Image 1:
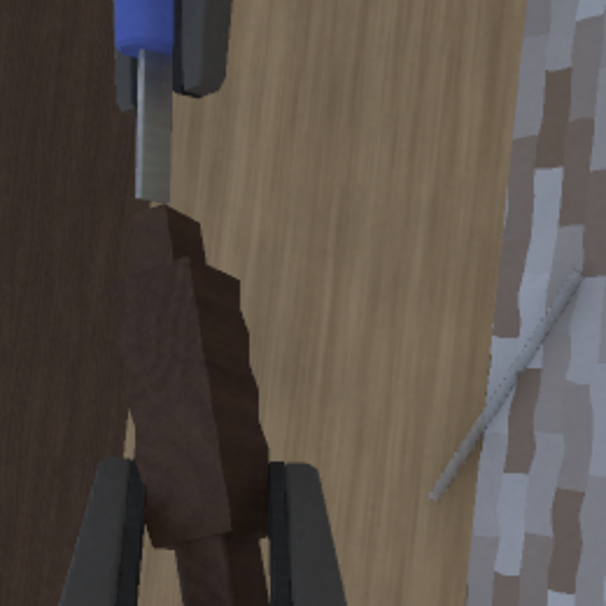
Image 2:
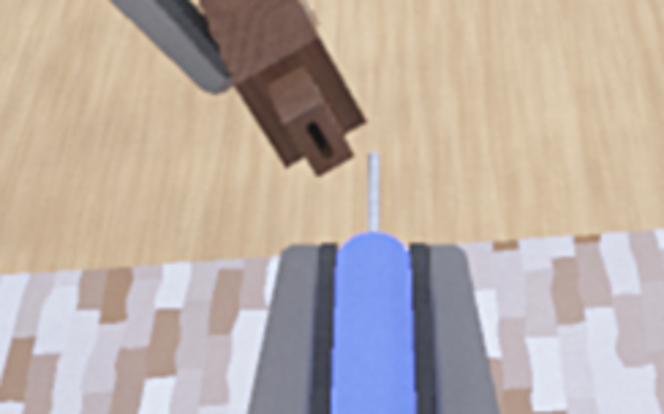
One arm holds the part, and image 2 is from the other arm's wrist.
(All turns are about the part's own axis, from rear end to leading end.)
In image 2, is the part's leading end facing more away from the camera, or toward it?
Toward
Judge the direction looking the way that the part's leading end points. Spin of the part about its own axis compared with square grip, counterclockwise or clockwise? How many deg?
29 deg counterclockwise
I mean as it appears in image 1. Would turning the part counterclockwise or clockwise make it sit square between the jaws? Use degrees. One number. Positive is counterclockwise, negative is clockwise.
-29
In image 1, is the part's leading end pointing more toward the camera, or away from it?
Away
